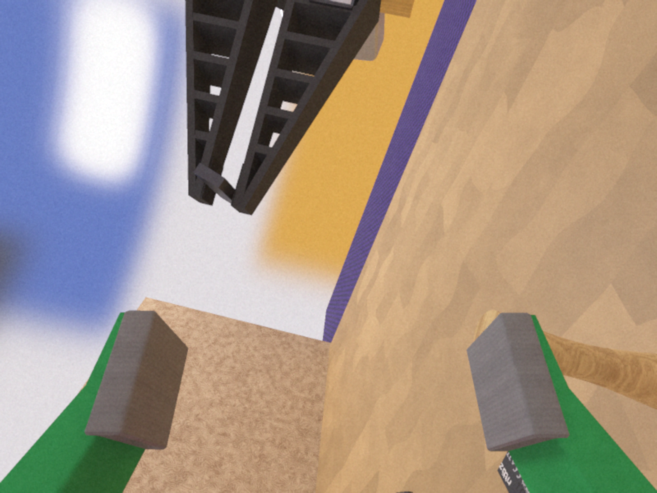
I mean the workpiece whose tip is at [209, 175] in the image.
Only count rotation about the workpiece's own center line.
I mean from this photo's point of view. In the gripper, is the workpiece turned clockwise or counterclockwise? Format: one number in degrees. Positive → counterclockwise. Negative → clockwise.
-18
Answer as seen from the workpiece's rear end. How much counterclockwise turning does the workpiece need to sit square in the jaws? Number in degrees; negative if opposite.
-18
